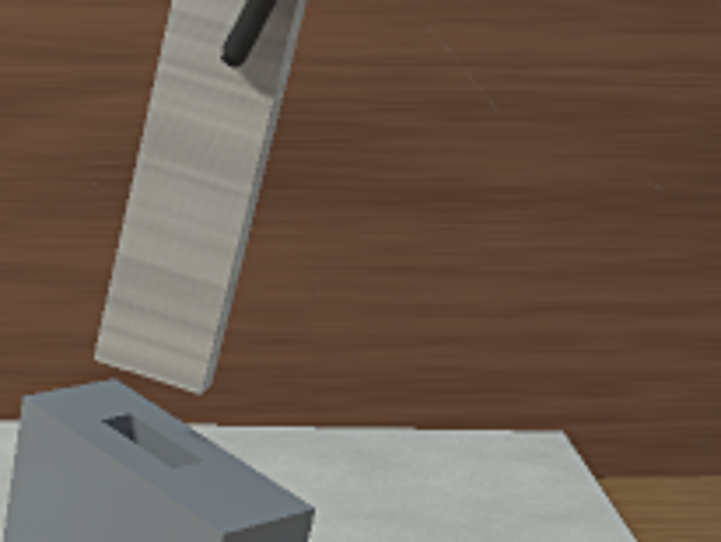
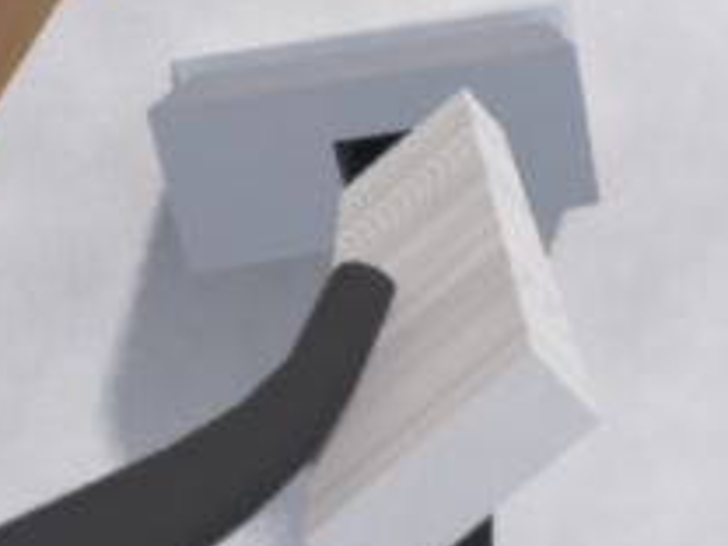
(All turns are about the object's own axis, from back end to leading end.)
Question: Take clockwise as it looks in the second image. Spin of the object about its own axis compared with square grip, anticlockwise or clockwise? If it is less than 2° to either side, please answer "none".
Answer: clockwise
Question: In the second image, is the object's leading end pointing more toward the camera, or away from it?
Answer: away
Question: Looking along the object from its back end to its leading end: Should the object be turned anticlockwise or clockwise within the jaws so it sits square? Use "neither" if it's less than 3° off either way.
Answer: anticlockwise
